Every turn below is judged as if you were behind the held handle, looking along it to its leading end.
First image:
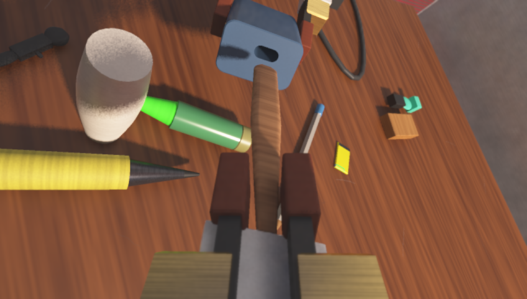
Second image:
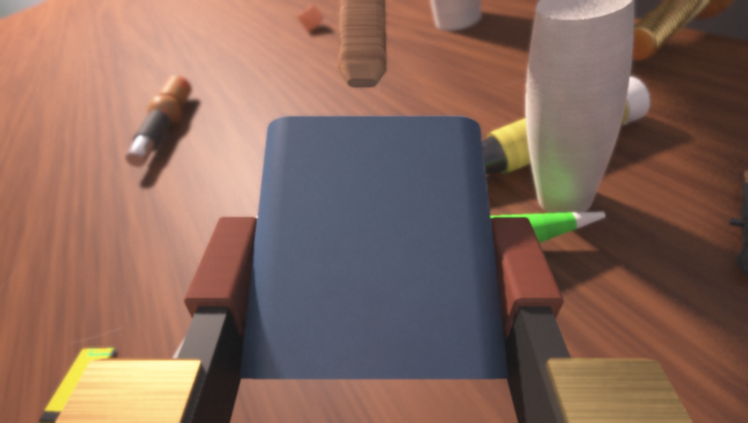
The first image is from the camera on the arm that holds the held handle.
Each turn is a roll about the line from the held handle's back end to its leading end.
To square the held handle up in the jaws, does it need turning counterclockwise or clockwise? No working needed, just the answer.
counterclockwise

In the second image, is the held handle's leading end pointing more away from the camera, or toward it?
toward
